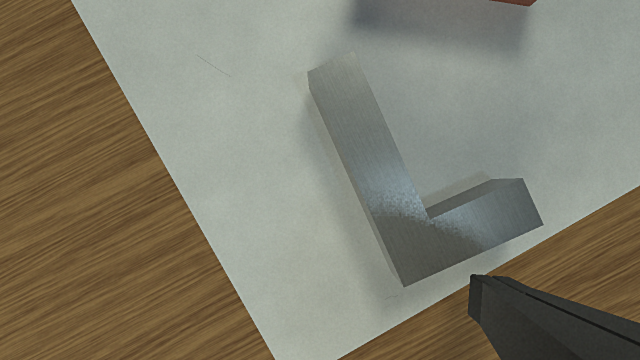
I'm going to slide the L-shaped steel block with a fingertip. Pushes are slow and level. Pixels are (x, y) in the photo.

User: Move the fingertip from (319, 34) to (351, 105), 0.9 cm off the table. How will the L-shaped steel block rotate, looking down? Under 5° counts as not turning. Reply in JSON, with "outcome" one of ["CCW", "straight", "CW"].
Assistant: {"outcome": "straight"}
